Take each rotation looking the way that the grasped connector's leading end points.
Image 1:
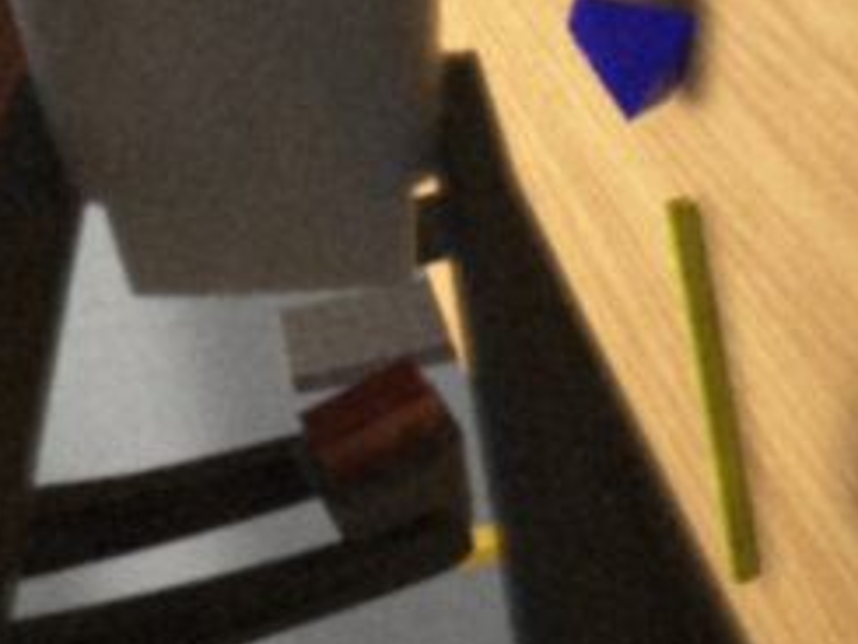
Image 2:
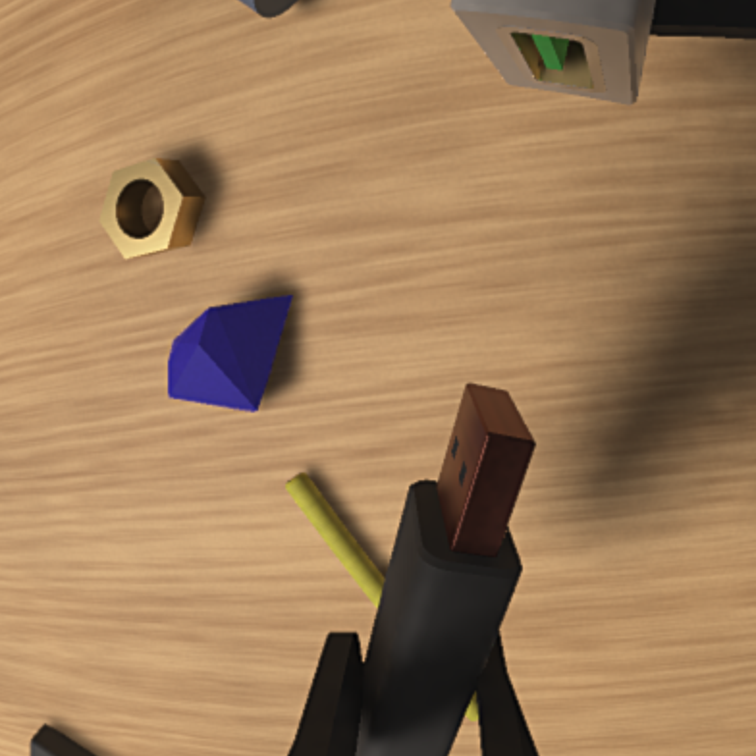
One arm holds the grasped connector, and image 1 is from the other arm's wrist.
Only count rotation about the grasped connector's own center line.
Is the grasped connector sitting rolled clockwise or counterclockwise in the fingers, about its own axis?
clockwise
